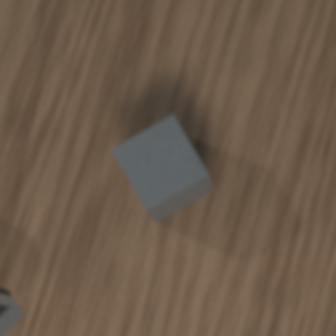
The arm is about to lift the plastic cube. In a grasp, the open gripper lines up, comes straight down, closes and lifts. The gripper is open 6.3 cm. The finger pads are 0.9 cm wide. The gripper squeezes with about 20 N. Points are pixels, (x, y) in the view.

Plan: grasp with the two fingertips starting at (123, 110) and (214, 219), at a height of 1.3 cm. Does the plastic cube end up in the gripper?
Yes.
